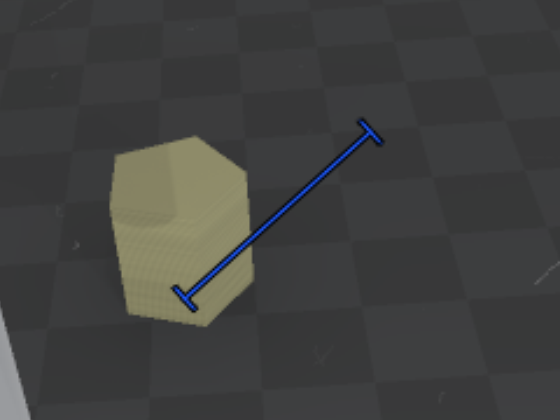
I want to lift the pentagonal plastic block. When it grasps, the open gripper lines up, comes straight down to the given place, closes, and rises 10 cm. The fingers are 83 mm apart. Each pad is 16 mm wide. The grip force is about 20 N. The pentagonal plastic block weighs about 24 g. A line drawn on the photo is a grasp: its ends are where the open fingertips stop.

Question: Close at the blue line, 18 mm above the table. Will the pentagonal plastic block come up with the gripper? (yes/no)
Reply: no
